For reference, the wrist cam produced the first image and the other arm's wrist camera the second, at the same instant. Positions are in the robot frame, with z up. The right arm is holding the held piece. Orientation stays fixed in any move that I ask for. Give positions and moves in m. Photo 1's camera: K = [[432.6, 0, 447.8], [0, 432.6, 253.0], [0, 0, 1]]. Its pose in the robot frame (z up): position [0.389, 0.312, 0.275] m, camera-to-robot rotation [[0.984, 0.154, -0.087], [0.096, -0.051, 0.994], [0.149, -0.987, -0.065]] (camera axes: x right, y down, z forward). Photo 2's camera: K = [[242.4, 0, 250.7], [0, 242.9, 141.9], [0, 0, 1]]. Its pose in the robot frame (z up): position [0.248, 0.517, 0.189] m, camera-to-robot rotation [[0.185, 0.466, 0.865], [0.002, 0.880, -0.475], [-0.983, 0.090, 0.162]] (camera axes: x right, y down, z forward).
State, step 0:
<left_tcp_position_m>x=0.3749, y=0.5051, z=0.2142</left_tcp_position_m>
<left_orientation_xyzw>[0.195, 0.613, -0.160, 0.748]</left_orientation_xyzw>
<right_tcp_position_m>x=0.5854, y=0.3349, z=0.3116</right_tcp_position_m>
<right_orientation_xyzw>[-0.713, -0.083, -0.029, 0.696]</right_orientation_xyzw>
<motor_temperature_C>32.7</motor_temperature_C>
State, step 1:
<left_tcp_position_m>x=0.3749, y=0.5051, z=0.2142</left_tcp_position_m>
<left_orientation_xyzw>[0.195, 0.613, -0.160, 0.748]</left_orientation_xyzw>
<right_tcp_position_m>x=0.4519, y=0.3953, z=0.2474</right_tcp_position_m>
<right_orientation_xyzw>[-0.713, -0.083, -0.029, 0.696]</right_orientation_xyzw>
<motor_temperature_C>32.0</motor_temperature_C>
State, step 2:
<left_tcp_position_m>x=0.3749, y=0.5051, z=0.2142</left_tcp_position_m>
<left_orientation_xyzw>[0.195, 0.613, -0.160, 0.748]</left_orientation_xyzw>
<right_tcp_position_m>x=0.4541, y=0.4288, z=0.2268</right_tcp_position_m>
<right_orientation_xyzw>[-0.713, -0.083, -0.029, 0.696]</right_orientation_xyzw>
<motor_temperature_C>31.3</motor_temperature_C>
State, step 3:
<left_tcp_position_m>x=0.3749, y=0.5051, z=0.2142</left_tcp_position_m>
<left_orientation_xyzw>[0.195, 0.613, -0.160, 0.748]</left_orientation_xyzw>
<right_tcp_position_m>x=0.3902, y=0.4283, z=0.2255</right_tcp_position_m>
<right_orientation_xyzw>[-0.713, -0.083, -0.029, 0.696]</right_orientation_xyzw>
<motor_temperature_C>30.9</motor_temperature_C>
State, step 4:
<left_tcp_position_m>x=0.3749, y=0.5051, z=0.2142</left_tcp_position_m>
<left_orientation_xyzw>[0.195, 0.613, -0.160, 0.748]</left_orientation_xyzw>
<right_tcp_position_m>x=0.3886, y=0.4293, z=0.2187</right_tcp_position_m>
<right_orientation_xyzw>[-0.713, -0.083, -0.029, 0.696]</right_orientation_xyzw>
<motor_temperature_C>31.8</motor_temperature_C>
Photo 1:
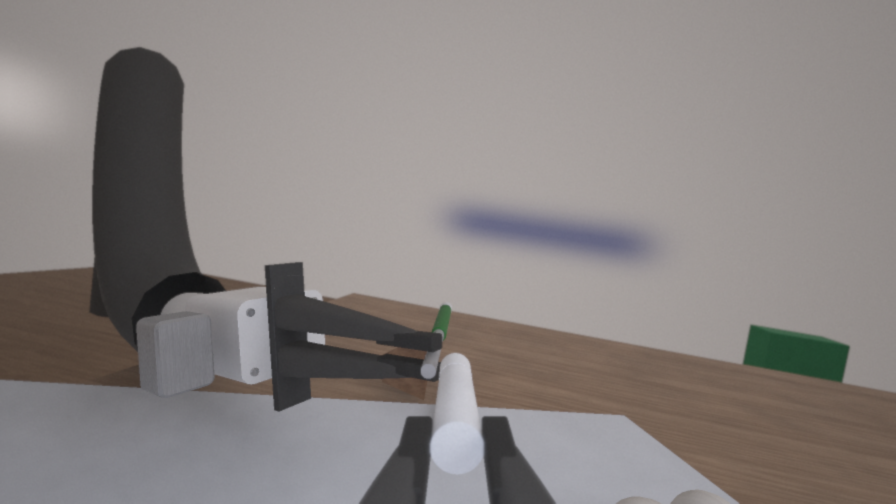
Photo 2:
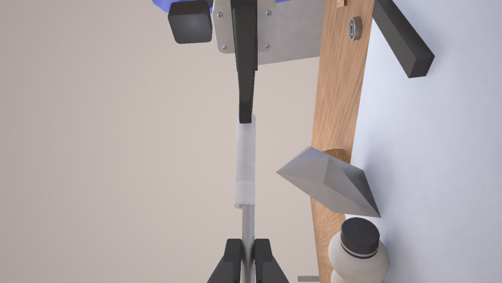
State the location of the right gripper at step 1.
x=0.4519, y=0.3953, z=0.2474
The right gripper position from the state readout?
x=0.3886, y=0.4293, z=0.2187
